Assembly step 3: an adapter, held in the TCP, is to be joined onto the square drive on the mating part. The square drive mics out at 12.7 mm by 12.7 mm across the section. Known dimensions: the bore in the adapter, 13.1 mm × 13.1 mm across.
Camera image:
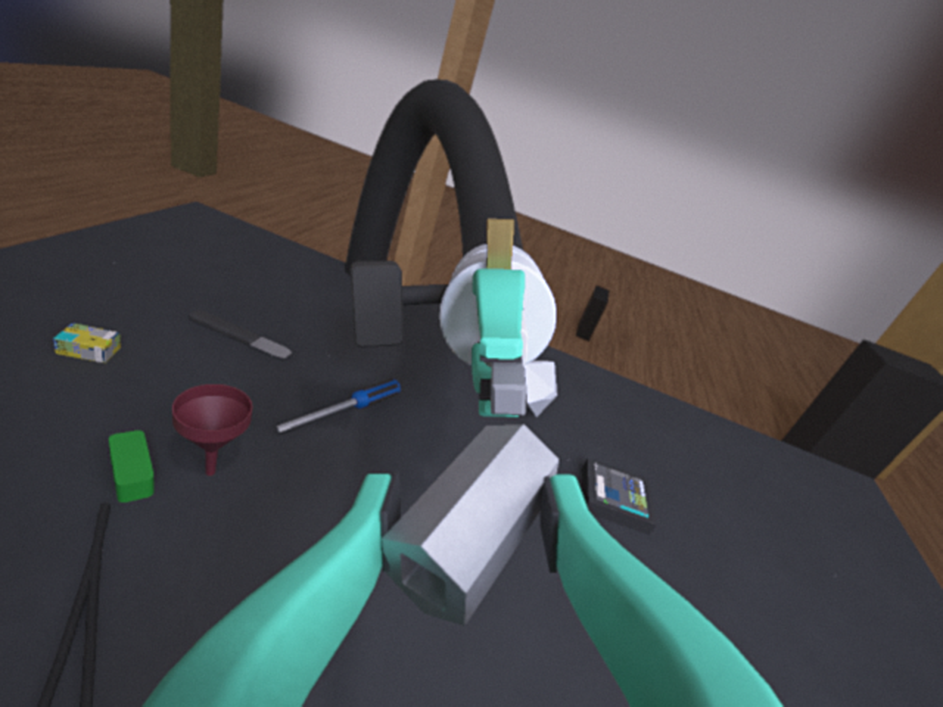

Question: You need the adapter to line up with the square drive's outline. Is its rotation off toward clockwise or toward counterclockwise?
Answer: It's off toward clockwise.
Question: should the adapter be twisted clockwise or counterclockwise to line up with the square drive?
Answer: counterclockwise
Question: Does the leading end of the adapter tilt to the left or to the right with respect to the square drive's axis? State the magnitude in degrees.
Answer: 31.4 degrees right
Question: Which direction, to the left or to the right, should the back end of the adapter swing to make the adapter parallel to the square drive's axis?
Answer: Right
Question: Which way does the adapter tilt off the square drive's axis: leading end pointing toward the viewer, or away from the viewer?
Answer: Toward
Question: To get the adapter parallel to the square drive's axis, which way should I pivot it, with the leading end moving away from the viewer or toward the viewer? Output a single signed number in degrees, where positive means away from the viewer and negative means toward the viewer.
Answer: 6.7
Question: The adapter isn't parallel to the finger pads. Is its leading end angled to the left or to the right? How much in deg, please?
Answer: 32.1 degrees right
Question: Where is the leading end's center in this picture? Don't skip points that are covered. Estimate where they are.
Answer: (519, 458)
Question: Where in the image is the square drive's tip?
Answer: (508, 401)
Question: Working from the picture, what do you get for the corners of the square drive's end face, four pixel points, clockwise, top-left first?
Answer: (494, 388), (523, 389), (522, 414), (493, 413)
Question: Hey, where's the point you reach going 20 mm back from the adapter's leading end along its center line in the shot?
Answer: (485, 502)
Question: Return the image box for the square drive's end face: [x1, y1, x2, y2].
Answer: [493, 388, 523, 414]
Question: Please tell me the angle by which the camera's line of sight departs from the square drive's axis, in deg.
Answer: 28.9
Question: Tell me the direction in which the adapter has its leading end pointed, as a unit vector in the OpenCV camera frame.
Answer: [0.55, -0.46, 0.70]
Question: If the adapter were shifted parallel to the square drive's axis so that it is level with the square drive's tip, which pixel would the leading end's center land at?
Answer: (515, 400)
